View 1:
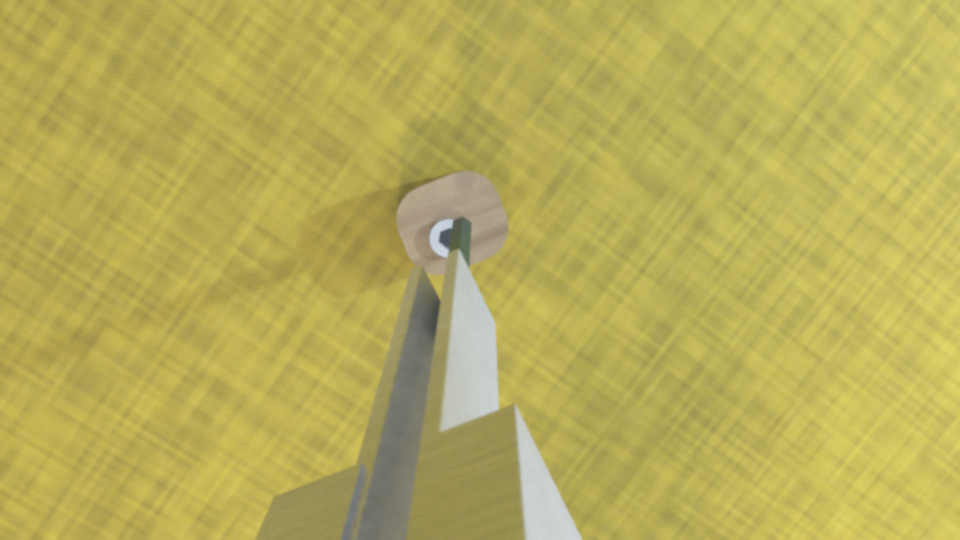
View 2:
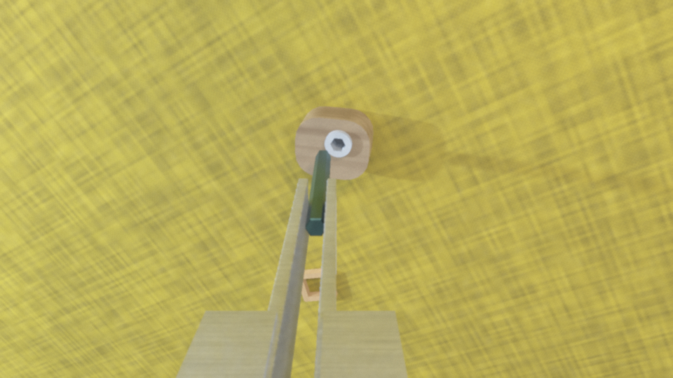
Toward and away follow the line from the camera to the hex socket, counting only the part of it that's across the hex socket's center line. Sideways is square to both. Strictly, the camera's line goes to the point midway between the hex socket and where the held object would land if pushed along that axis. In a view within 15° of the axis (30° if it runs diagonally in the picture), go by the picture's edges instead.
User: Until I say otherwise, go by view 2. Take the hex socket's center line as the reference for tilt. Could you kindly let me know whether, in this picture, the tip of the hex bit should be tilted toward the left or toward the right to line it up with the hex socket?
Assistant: The tip should be tilted toward the right.
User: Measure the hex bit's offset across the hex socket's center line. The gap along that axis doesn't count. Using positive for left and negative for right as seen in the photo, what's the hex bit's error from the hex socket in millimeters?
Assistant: +4.1 mm
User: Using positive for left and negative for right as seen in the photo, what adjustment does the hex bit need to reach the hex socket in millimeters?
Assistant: -4.1 mm
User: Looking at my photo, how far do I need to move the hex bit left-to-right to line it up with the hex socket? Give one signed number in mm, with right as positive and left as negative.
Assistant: +4.1 mm
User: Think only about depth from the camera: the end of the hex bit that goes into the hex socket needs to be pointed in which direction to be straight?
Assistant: Toward the camera
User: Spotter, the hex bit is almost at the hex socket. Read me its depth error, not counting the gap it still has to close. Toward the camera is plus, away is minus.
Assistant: -4.6 mm
